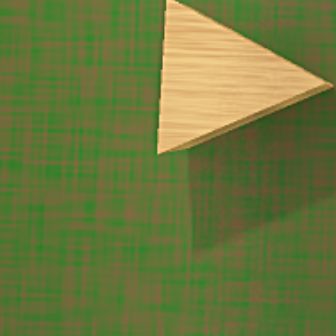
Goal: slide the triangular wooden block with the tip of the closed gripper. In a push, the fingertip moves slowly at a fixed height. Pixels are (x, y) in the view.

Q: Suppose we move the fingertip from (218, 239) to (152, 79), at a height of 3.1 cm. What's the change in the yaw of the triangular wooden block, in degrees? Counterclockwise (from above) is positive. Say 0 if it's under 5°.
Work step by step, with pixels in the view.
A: In the view, it goes mostly up.
The center of mass is at (228, 79). Projected to the push's height, it's at (223, 78).
The push's line passes left of the center of mass.
Pushing up, left of the center of mass, turns it clockwise.
Answer: -50
